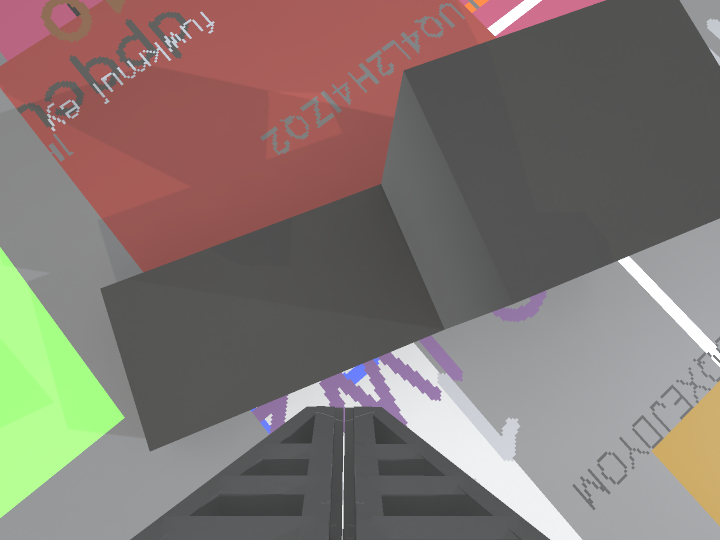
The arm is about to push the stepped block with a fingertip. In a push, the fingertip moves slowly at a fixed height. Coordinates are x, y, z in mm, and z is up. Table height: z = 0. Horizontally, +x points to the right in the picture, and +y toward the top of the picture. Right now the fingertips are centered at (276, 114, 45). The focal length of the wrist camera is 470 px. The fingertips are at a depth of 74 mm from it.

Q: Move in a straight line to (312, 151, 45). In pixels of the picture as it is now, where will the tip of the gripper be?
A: (553, 222)

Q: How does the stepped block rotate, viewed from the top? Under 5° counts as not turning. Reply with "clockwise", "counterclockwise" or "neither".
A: counterclockwise
